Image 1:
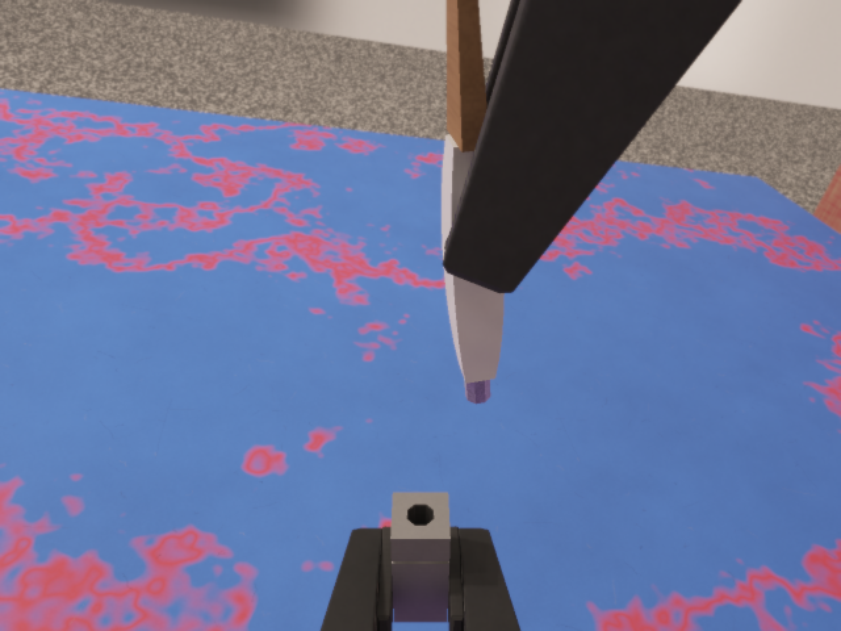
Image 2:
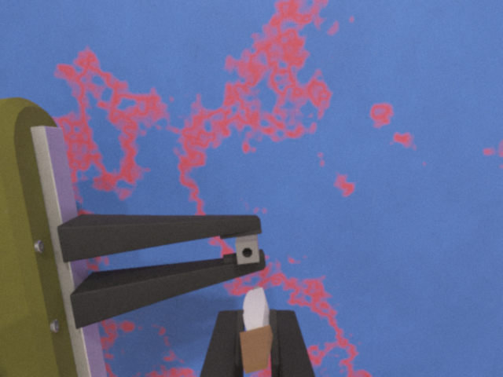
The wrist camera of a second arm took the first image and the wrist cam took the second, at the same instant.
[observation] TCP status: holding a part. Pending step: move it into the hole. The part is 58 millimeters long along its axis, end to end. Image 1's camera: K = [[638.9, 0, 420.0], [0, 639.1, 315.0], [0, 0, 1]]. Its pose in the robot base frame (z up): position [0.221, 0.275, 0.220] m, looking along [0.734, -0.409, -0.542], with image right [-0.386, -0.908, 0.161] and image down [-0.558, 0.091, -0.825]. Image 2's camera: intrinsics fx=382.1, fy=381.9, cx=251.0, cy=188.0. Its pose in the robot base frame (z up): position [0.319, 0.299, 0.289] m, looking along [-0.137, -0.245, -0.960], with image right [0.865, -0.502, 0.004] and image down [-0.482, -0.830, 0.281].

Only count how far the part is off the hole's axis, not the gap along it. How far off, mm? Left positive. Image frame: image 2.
-5 mm
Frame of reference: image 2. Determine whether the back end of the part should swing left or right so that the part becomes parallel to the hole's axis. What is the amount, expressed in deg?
1° right
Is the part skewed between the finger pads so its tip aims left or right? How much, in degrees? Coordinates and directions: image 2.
1° right
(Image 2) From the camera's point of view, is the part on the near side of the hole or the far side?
The far side.
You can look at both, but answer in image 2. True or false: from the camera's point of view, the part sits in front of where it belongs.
False
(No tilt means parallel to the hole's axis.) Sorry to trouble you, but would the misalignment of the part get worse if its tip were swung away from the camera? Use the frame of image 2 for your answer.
Yes
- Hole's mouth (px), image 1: x=420, y=514
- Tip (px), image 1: x=477, y=396
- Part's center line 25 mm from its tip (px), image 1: x=471, y=249
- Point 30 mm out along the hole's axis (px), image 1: x=420, y=372
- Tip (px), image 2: x=257, y=290
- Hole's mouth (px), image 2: x=247, y=252
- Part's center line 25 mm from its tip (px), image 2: x=256, y=314
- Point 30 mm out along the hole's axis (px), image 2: x=245, y=276
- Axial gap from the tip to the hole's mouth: 23 mm
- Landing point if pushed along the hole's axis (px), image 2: x=257, y=270
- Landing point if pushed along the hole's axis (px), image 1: x=471, y=498
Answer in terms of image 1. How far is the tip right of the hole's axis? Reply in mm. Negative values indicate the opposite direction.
8
